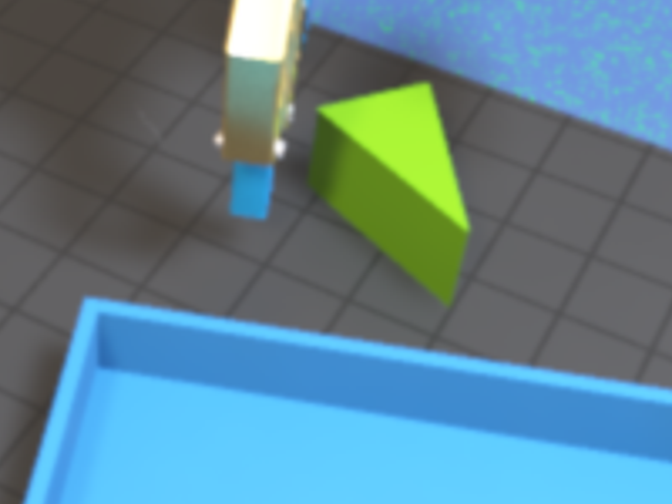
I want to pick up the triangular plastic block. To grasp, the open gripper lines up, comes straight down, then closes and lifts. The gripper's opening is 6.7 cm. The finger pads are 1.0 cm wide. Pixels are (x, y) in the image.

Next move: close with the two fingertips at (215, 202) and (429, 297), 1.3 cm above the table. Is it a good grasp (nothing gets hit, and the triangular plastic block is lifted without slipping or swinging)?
No
